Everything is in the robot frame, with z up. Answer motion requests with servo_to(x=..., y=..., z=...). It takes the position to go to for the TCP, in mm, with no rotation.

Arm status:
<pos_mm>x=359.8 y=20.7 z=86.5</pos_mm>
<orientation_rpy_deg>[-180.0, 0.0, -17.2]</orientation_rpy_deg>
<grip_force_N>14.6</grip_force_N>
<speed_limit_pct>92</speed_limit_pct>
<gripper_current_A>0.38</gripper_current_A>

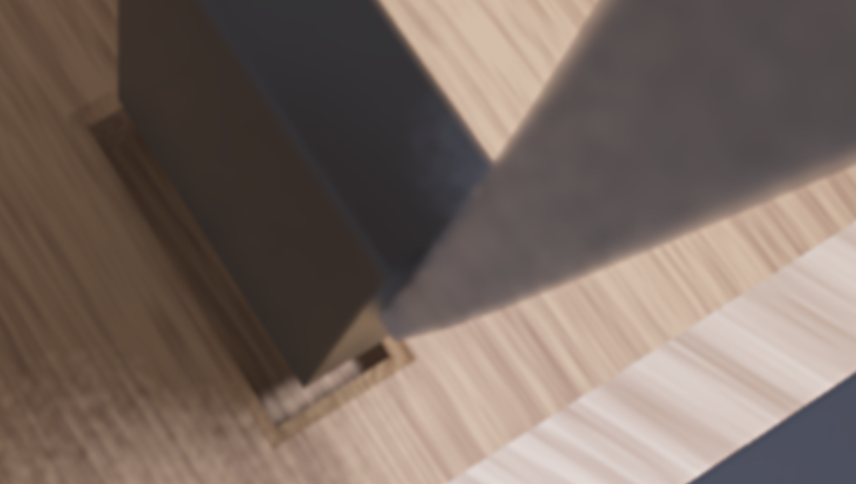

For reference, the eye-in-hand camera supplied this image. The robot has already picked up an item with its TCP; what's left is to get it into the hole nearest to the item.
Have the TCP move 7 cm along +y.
servo_to(x=359.8, y=90.7, z=86.5)
